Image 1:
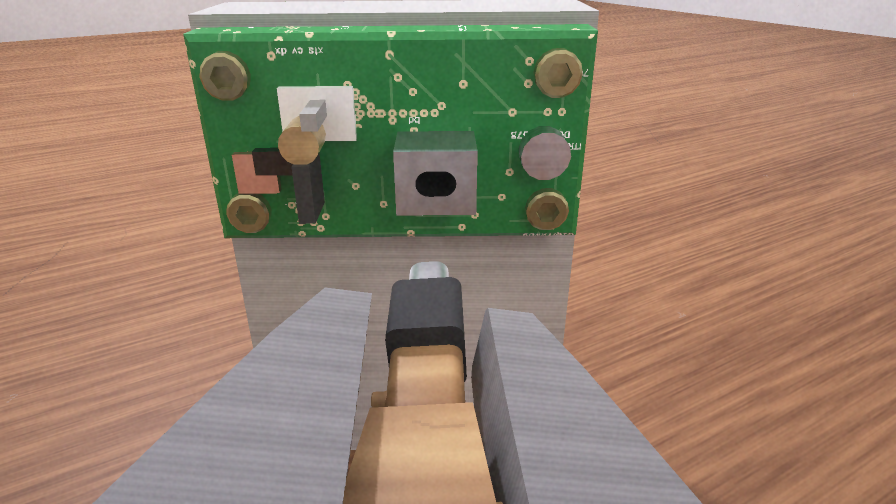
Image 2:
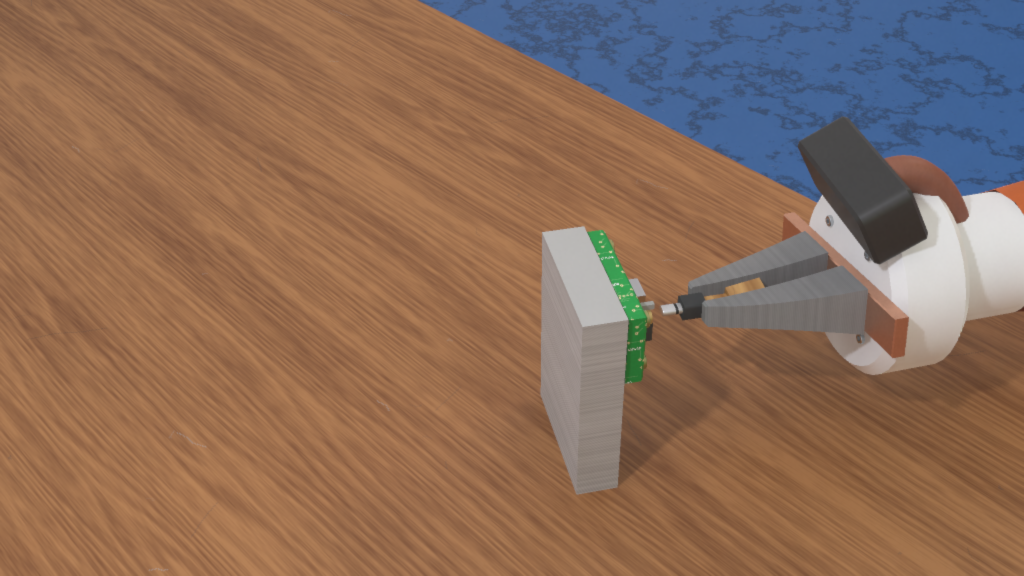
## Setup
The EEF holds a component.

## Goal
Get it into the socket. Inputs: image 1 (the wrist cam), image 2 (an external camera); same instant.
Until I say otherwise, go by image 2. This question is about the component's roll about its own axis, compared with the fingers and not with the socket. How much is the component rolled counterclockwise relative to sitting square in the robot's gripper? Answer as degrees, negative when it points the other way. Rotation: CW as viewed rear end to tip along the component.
13.2
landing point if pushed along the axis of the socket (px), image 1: [430, 240]

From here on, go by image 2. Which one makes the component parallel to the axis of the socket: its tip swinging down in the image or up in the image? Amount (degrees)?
down, 0.2°
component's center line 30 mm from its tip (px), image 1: [424, 444]

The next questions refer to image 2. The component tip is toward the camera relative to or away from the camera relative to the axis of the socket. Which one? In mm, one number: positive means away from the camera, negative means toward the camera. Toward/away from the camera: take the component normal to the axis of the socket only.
5.0

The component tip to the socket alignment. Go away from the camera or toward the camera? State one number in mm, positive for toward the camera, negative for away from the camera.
5.0
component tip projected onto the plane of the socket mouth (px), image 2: [640, 314]
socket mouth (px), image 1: [435, 184]
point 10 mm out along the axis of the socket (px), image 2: [664, 292]
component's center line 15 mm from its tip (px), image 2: [696, 305]
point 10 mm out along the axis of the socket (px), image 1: [435, 214]
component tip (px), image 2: [661, 310]

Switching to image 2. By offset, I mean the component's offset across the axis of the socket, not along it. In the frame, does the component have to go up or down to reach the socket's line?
It has to go up in the frame.
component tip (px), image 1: [429, 271]

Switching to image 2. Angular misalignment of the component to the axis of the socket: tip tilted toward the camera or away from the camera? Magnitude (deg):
toward, 0.1°

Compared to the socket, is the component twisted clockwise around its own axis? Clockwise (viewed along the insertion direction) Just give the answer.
no
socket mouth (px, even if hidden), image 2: [640, 295]

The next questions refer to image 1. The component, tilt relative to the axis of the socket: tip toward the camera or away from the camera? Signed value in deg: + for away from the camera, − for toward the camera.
-0.3

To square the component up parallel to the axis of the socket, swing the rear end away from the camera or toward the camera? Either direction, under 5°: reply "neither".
neither
